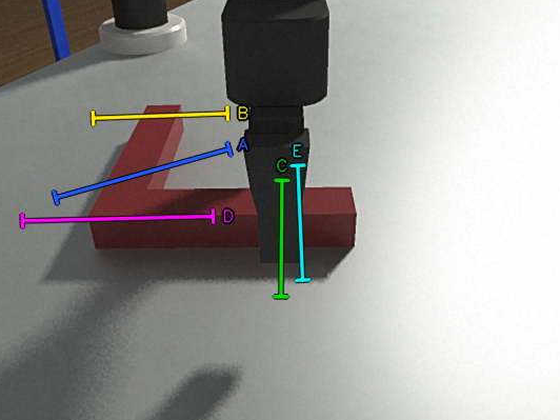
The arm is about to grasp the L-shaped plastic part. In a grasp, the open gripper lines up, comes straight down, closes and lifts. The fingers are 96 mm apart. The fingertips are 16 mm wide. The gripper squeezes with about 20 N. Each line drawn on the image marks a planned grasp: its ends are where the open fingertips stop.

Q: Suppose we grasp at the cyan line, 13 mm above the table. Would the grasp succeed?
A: Yes.
